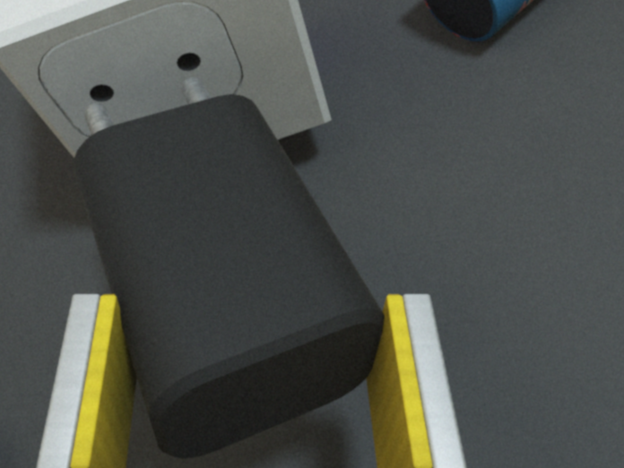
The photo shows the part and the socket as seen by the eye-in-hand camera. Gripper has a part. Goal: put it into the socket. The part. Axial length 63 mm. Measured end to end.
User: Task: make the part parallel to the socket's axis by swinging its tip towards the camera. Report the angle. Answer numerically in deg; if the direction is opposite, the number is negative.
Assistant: 3
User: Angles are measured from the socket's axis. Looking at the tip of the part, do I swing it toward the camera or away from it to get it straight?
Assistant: Toward
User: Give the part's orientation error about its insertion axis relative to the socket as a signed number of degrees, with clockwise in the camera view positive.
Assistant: 16°
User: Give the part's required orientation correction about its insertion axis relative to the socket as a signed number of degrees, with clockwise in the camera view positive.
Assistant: -16°
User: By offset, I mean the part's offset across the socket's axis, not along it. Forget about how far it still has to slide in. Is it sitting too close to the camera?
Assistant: Yes
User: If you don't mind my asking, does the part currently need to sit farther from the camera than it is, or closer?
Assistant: farther
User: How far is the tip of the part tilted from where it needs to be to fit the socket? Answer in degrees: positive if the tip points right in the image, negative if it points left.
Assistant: -11°
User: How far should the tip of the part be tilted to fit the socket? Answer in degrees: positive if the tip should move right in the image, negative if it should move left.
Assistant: +11°
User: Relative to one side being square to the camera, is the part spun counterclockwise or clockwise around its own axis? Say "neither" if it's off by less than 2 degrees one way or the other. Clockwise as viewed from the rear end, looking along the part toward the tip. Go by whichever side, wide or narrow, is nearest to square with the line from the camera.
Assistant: clockwise
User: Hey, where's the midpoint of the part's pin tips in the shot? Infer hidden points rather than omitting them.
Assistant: (143, 97)
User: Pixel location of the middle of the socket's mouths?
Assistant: (145, 77)
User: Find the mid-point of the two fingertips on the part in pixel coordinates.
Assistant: (251, 335)
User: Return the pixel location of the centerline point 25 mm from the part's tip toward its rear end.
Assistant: (184, 189)
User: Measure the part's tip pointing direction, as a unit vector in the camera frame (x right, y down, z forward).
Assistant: [-0.38, -0.68, 0.63]
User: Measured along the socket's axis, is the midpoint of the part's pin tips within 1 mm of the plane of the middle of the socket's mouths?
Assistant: no
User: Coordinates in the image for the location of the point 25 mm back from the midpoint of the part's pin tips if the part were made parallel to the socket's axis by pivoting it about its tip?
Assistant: (158, 200)
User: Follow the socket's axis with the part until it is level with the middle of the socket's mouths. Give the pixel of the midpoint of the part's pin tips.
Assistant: (139, 68)
